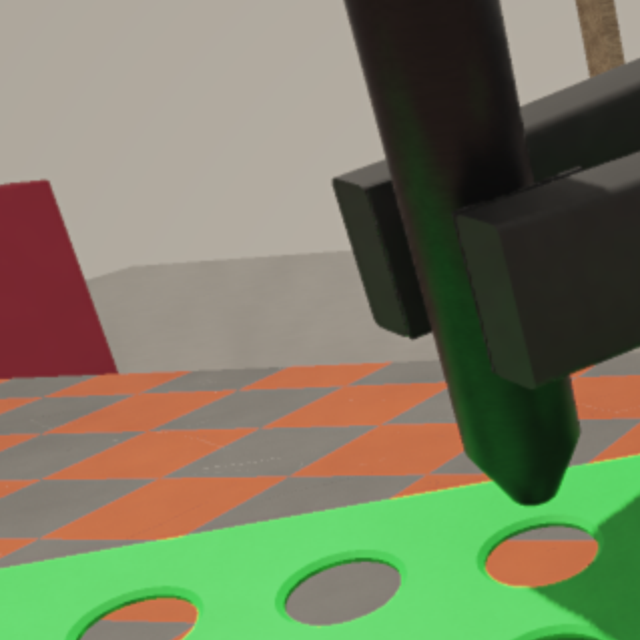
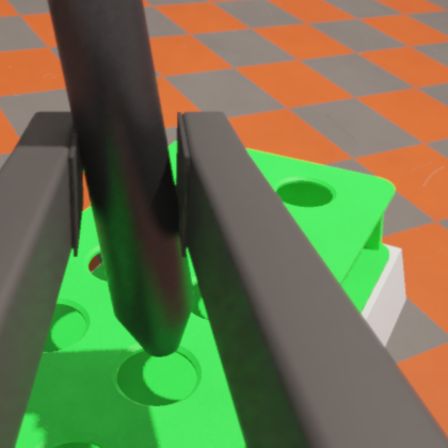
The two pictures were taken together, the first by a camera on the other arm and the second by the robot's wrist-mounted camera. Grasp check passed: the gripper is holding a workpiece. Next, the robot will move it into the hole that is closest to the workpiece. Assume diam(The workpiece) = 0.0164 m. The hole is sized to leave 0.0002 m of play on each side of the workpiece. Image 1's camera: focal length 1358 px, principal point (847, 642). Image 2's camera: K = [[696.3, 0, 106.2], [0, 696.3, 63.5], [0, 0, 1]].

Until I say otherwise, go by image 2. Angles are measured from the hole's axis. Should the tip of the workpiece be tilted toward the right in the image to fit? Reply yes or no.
no
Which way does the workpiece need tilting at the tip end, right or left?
Left
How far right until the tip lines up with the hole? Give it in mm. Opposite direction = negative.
-1.4
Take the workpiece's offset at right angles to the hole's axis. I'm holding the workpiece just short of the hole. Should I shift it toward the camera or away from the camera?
I should shift it away from the camera.
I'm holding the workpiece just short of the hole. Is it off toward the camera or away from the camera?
It's off toward the camera.
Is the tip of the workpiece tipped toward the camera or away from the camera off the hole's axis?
toward
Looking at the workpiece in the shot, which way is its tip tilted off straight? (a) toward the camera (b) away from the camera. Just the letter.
a
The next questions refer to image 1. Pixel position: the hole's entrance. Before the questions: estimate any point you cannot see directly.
(540, 549)
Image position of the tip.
(534, 490)
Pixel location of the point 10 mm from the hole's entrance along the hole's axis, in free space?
(525, 492)
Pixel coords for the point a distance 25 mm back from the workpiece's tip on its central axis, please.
(500, 343)
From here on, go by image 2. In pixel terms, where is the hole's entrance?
(156, 371)
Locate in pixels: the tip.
(162, 344)
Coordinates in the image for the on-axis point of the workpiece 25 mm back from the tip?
(140, 234)
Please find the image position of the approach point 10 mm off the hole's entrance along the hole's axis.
(154, 332)
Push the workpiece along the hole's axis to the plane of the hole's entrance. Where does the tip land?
(163, 379)
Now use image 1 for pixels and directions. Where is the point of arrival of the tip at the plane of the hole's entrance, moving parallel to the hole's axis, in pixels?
(546, 539)
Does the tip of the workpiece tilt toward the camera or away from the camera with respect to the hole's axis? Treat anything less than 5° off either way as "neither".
away
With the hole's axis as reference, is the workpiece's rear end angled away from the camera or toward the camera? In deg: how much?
7.8° toward
